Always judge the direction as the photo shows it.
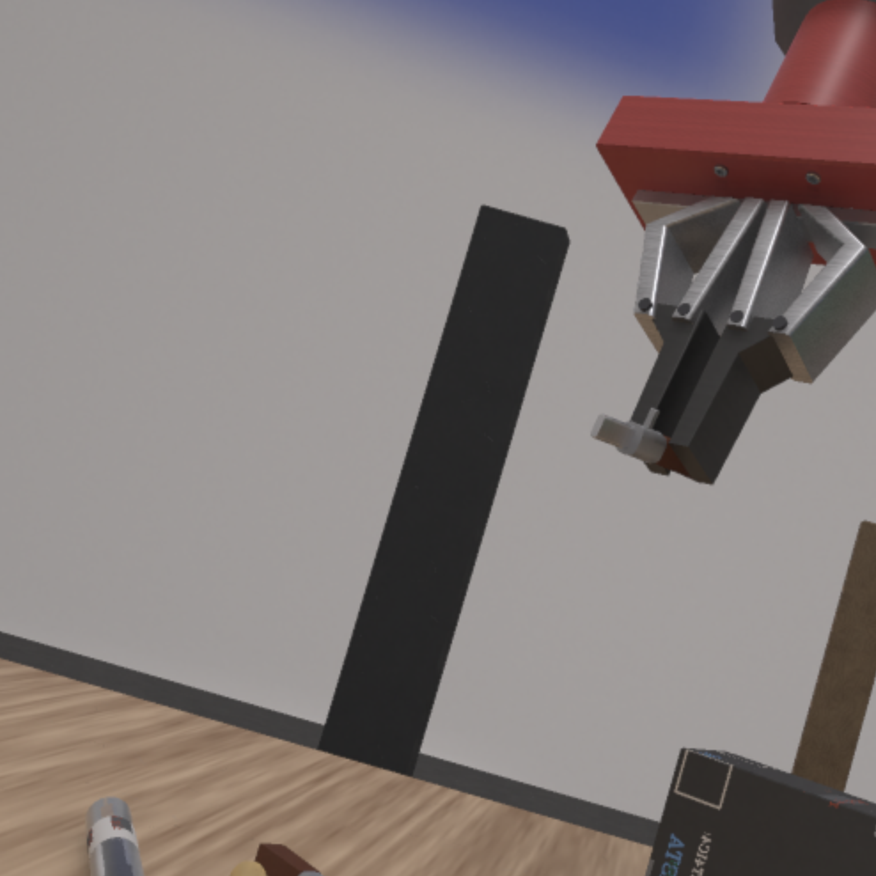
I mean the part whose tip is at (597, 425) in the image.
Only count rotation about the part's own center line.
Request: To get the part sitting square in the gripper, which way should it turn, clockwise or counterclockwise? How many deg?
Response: Counterclockwise, 13 deg
